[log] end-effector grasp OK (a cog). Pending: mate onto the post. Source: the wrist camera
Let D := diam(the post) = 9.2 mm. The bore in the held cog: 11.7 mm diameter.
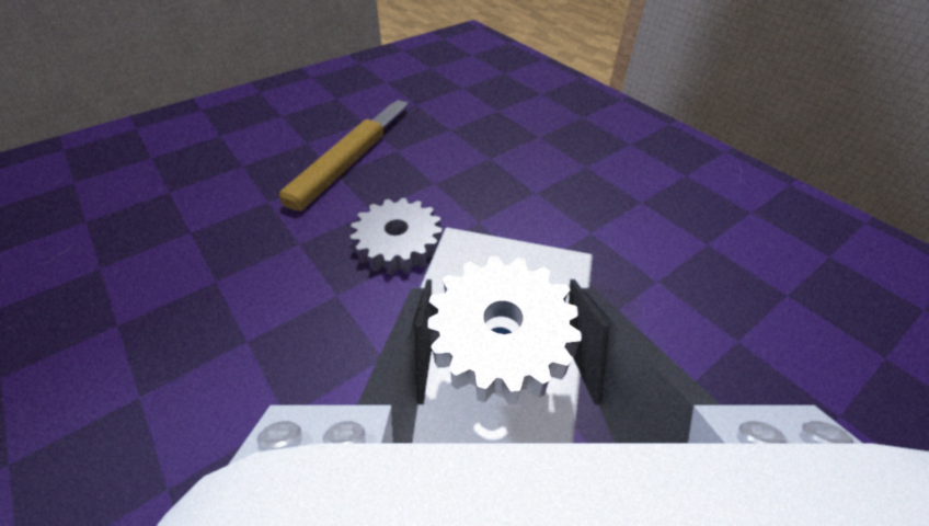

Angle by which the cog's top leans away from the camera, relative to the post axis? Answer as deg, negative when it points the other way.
-4.4
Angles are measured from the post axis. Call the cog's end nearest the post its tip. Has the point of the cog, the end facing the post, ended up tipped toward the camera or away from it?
Away from it
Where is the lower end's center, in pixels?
[501, 334]
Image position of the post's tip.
[500, 337]
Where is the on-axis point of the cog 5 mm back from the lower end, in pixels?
[502, 325]
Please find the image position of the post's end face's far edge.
[501, 327]
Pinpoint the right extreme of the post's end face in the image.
[513, 339]
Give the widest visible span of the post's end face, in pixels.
26
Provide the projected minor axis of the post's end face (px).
22
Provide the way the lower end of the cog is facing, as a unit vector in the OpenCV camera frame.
[0.02, 0.62, 0.78]
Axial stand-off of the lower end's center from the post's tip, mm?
1.8 mm
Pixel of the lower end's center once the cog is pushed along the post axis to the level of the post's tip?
[501, 337]
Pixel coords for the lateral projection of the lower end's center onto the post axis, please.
[500, 334]
